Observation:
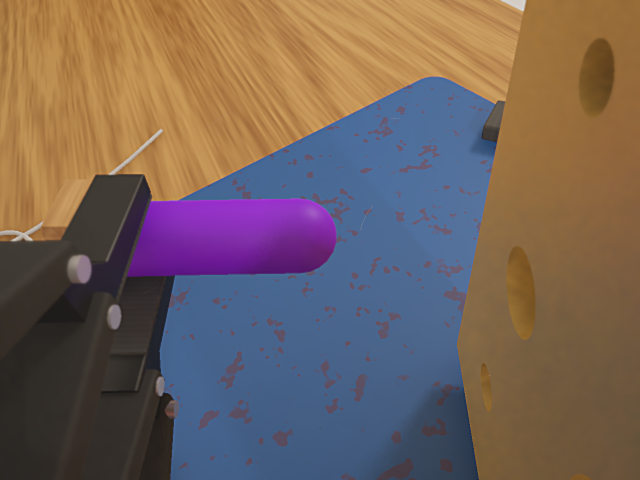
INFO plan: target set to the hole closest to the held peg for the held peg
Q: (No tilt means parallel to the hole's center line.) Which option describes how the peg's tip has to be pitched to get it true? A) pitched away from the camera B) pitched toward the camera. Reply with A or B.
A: B
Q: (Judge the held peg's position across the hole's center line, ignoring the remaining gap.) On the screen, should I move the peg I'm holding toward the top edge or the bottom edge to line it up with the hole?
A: bottom
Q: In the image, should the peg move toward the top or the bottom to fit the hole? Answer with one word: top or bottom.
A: bottom
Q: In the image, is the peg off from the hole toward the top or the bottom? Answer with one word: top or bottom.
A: top
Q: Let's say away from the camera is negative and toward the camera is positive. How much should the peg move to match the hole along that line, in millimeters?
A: +7.2 mm
